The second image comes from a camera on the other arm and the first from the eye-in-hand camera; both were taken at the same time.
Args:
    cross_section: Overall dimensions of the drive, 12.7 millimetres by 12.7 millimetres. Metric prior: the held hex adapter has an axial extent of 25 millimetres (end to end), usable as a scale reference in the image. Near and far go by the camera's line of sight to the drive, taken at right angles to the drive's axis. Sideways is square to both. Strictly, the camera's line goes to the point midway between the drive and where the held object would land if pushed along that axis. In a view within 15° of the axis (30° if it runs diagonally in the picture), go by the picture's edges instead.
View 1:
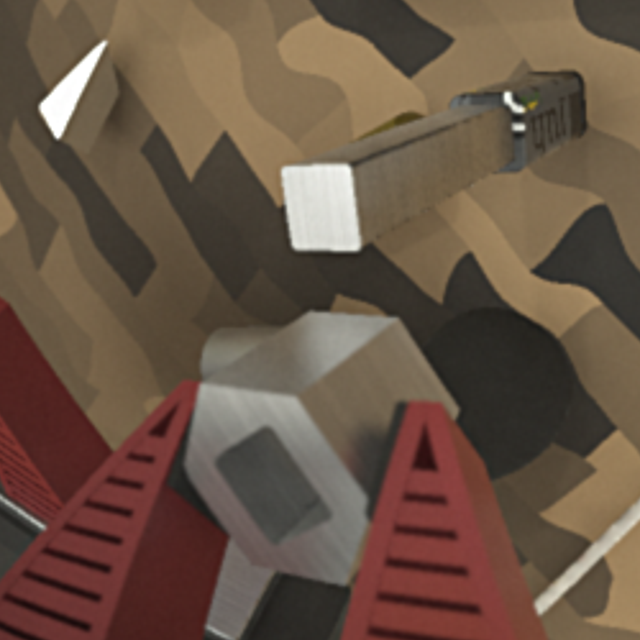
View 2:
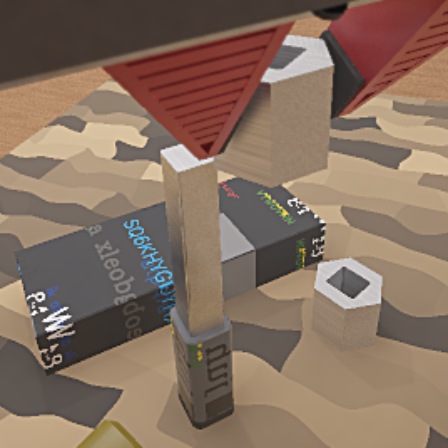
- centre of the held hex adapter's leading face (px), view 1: [368, 399]
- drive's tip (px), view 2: [188, 154]
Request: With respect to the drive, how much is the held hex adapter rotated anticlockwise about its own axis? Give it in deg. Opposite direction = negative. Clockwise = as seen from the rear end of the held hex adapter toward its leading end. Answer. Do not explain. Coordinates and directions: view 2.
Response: +28.6
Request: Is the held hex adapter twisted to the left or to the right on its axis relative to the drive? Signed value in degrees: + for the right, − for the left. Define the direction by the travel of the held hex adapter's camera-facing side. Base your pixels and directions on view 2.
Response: +28.6
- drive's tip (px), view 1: [320, 208]
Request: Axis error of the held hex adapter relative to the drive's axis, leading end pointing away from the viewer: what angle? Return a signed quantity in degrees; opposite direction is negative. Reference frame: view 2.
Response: +0.5
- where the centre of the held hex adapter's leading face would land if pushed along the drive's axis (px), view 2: [267, 189]
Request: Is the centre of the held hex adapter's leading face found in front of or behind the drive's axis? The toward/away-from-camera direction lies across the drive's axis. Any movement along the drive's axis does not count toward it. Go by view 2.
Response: in front
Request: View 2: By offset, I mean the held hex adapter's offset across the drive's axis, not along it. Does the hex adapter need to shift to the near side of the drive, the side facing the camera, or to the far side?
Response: far
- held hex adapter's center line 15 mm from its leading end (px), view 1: [314, 448]
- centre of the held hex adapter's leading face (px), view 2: [268, 152]
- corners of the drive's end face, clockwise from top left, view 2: [159, 150], [197, 139], [218, 159], [177, 172]
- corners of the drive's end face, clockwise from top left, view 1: [280, 167], [349, 164], [361, 250], [293, 249]
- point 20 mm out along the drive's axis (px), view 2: [183, 91]
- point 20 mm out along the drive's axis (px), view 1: [241, 245]
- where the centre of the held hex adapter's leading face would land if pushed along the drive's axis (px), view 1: [402, 368]
